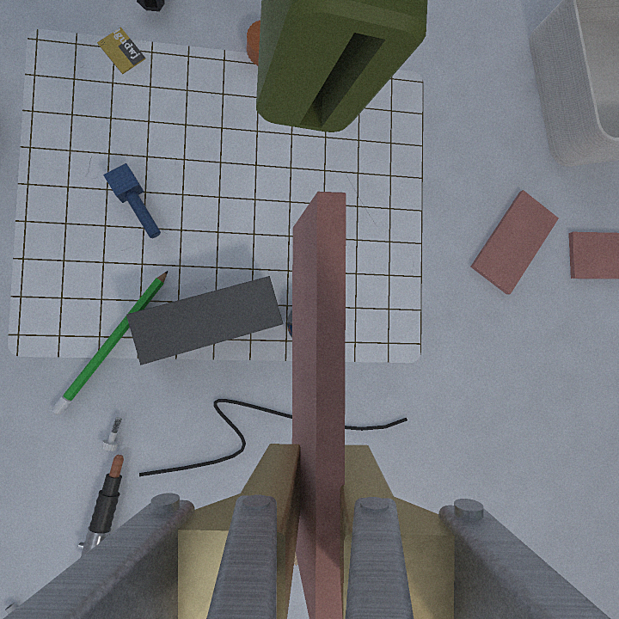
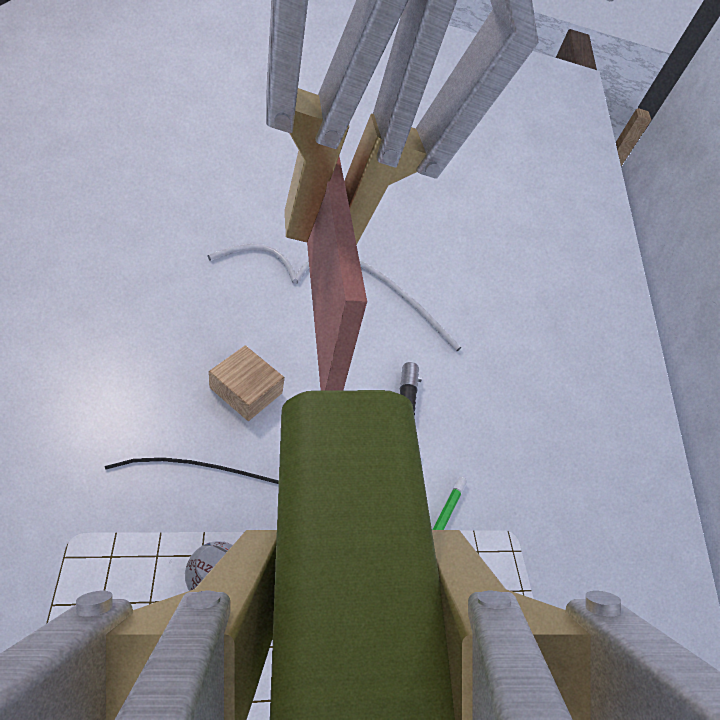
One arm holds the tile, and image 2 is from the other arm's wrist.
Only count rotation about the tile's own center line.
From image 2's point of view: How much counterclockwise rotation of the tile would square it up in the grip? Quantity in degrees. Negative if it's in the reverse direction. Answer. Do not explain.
-10
